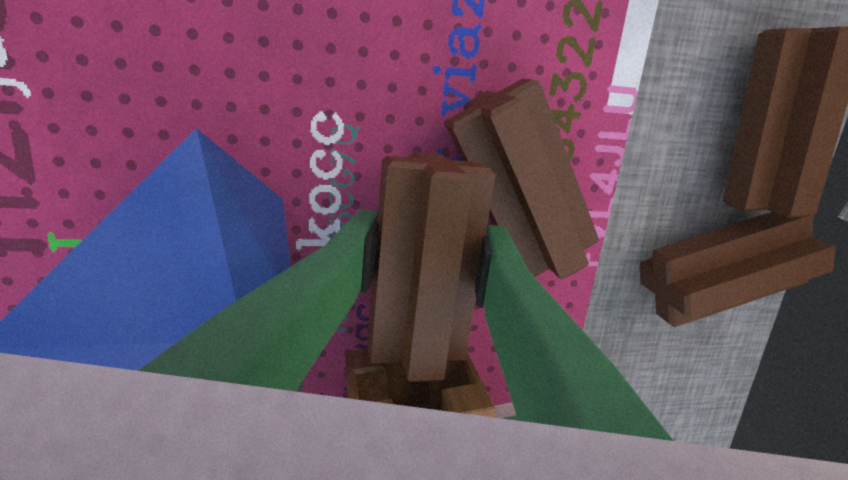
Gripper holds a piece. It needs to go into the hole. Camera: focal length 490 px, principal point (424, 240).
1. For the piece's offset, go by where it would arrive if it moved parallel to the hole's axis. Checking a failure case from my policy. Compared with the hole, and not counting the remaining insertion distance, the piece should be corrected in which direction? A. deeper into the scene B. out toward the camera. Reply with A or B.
B
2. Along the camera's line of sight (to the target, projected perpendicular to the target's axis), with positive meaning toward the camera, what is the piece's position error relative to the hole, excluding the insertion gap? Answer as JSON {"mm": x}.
{"mm": -5.6}
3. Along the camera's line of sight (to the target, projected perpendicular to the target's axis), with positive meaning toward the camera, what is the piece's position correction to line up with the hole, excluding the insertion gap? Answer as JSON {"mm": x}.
{"mm": 5.6}
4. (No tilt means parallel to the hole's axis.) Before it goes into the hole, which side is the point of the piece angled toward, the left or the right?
It's angled toward the left.
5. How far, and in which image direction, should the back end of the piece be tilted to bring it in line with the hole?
10° to the left
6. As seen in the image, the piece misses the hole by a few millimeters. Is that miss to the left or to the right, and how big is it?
To the right, 1.3 mm
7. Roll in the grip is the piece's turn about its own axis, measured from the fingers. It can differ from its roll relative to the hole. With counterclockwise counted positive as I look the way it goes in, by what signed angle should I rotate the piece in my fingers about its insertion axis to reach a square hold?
-16°
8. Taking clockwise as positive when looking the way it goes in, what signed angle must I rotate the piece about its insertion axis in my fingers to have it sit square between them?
16°
